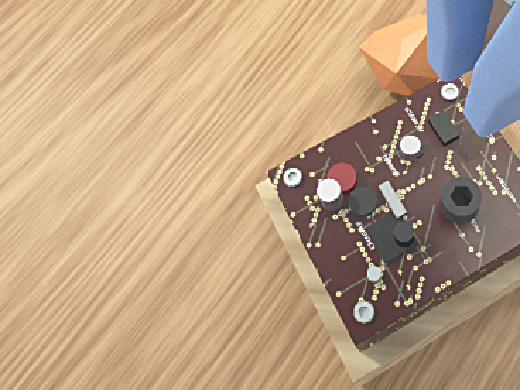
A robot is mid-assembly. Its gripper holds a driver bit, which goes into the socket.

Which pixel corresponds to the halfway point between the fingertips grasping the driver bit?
(487, 77)
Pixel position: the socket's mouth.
(461, 195)
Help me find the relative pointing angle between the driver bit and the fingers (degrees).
0°
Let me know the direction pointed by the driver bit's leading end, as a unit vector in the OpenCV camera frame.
[0.00, 0.44, 0.90]
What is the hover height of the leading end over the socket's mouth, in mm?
23 mm
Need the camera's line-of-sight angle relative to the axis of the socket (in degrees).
17°
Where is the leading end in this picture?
(468, 150)
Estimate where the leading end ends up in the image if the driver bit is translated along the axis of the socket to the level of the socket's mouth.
(462, 184)
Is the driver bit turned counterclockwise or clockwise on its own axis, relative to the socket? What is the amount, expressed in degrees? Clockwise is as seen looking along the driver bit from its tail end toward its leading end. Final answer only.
counterclockwise, 17°
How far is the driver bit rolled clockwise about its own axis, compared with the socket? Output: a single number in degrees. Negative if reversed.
-17
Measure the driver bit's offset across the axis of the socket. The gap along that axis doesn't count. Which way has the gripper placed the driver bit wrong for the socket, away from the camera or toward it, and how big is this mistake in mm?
Away from the camera, 3 mm.
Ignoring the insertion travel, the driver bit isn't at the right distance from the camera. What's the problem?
It's too far from the camera.
